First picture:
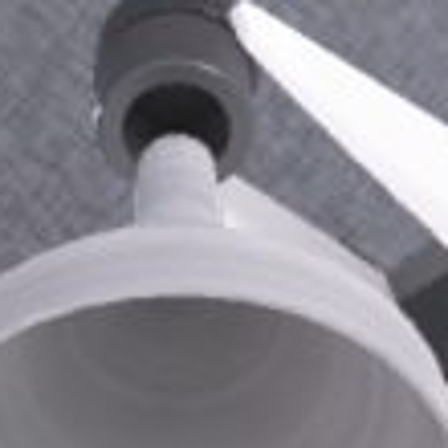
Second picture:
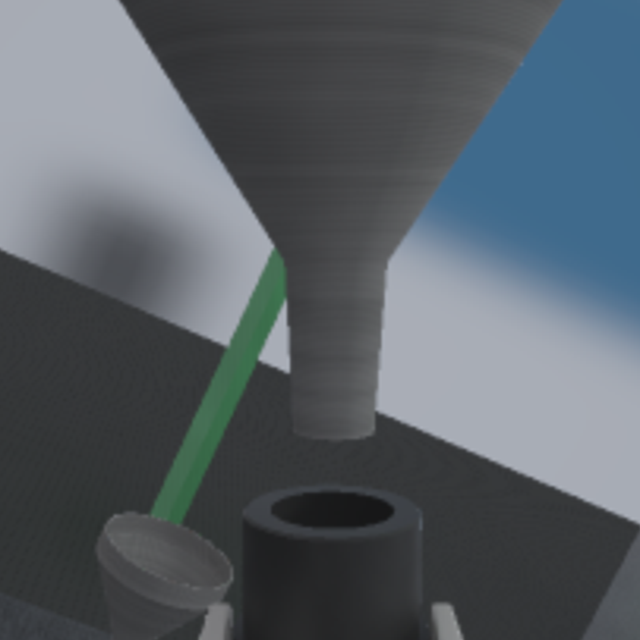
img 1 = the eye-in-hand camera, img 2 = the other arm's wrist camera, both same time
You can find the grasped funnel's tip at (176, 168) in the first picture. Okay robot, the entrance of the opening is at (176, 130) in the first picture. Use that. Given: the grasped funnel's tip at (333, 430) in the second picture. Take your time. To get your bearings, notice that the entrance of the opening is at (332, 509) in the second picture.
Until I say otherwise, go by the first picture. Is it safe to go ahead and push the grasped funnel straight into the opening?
Yes. It's lined up and straight, so guide it straight in.
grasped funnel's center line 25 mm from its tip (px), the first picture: (177, 270)
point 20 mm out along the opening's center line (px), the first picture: (176, 202)
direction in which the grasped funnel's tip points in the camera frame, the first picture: [0.00, -0.43, 0.90]
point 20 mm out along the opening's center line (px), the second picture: (334, 364)
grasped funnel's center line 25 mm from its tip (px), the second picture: (336, 246)
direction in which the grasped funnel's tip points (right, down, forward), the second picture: [-0.01, 0.99, 0.10]
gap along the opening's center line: 10.9 mm
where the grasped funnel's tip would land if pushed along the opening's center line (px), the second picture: (332, 509)
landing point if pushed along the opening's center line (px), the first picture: (176, 130)
